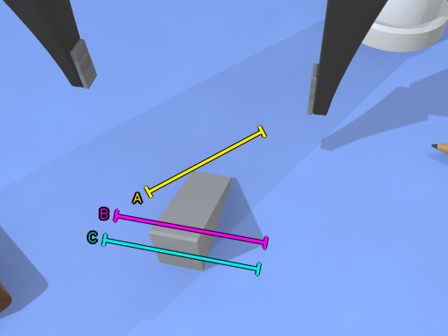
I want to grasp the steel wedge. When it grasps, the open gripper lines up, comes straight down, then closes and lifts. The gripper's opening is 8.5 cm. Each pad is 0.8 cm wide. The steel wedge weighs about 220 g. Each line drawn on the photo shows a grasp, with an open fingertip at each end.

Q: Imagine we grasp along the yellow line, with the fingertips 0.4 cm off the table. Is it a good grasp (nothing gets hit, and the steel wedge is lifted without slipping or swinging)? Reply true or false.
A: false
